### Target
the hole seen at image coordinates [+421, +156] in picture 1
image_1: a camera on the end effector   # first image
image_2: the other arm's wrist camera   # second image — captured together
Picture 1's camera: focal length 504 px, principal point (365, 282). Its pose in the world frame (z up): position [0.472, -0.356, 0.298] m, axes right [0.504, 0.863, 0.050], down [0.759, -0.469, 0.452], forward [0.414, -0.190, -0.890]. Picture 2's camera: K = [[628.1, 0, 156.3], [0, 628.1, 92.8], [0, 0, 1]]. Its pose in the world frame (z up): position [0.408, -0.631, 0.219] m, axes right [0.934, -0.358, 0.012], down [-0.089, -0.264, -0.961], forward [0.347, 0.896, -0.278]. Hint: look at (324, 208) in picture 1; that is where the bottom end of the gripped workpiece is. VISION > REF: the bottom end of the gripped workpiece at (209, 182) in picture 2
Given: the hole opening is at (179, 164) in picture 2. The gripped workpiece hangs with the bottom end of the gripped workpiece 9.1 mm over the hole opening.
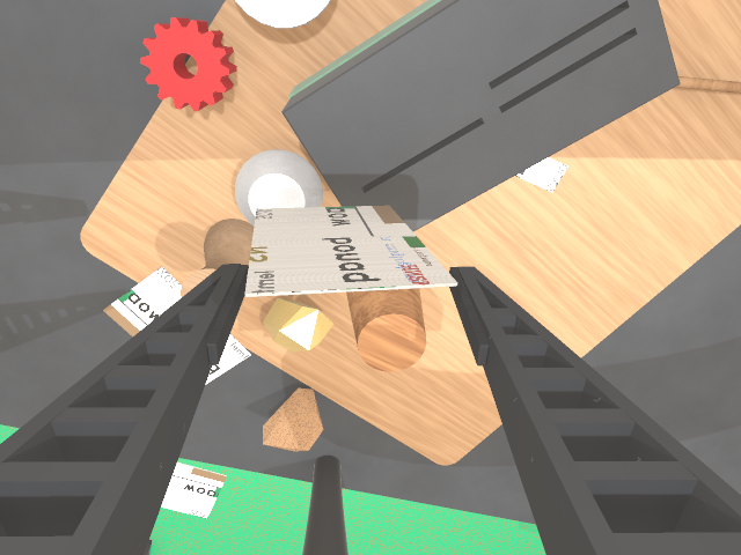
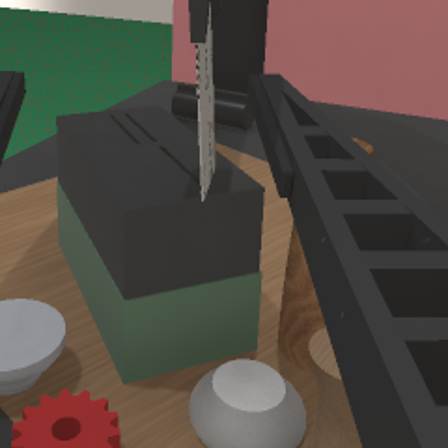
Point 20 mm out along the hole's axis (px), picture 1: (429, 168)
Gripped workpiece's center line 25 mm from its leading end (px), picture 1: (330, 224)
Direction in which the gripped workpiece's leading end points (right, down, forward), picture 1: [-0.16, -0.37, 0.91]
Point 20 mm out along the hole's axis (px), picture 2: (180, 128)
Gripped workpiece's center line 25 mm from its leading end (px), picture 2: (207, 128)
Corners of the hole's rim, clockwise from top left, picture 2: (158, 146), (162, 146), (205, 185), (199, 186)
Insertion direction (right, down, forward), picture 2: [-0.01, 0.96, 0.28]
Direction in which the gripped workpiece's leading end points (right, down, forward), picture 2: [0.05, 0.99, 0.15]
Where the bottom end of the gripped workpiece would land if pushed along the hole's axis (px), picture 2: (208, 200)
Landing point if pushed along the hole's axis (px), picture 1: (324, 201)
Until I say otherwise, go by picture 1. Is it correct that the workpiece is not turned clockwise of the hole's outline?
No
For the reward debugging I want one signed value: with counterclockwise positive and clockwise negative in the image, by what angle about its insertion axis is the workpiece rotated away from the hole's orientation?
-32°
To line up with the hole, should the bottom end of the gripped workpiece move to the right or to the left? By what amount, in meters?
Right, 0.0432 m
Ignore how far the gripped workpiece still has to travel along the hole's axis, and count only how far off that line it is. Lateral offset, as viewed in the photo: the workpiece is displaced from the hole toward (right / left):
Left
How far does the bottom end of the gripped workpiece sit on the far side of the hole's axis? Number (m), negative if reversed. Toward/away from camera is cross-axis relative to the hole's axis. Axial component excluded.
0.0089
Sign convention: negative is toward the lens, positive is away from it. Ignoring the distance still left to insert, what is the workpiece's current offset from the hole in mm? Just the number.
8.9
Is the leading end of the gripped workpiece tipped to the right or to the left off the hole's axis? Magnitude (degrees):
Left, 7 degrees
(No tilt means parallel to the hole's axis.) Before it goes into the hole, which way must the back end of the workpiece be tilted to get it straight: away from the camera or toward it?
The back end must be tilted 3° away from the camera.
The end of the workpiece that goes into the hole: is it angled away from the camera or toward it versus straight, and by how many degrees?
Away from the camera, 3°
